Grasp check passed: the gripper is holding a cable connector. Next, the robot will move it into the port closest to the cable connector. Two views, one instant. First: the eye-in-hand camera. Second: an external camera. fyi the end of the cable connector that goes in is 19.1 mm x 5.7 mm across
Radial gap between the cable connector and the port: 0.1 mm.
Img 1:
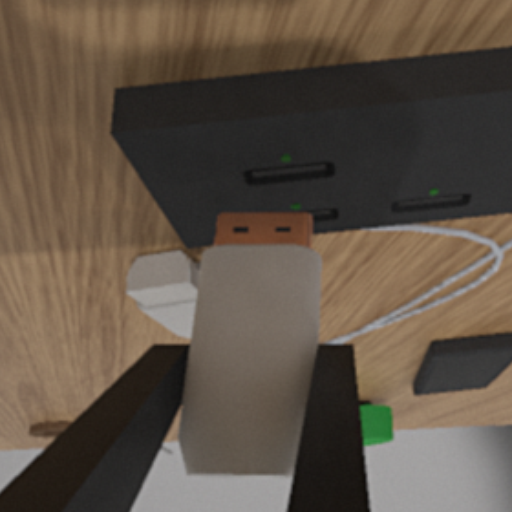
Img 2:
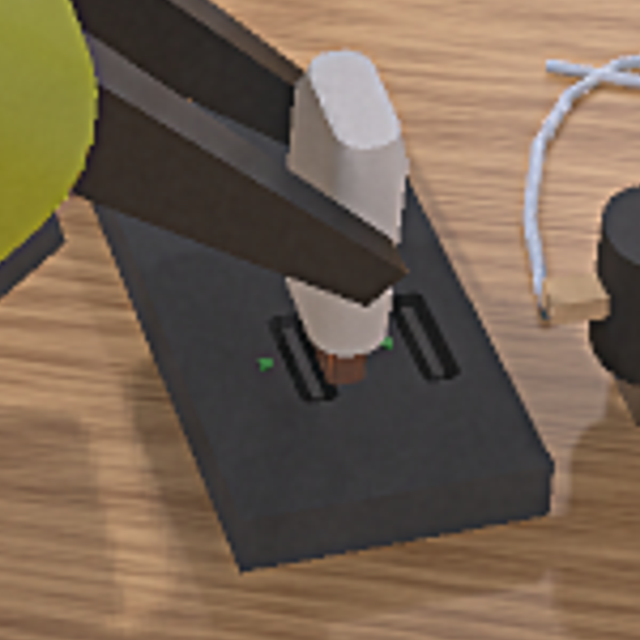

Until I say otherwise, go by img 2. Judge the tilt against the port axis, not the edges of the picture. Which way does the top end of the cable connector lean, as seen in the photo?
Right
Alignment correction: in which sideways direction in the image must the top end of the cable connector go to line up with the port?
Left
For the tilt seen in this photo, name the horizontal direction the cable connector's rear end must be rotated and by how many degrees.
Left, 2°
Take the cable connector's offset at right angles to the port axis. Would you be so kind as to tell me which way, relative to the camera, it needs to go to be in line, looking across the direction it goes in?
Away from the camera
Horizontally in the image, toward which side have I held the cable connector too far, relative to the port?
The right.
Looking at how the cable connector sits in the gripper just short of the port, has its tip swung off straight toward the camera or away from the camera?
Its tip has swung 6° away from the camera.
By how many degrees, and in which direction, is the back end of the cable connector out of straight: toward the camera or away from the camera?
6°, toward the camera
